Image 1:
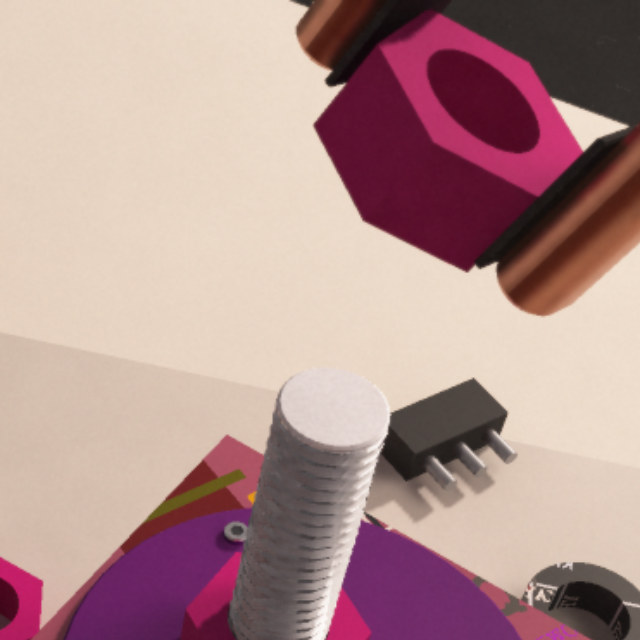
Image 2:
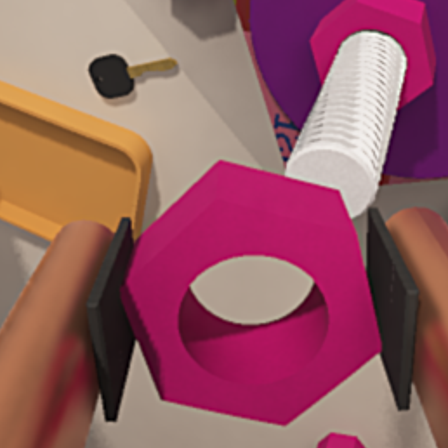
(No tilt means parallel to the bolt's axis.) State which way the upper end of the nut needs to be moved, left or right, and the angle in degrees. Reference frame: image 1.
Left, 24 degrees

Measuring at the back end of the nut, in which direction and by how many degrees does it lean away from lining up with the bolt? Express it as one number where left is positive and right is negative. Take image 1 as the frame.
-24°

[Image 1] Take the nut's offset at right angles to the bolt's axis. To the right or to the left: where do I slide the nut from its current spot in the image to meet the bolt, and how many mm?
To the left, 2.9 mm

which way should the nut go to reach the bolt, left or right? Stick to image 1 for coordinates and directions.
left

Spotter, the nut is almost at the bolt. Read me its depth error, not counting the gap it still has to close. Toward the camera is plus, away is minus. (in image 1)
-11.7 mm

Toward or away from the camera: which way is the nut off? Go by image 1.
Away from the camera

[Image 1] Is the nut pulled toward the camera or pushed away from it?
pushed
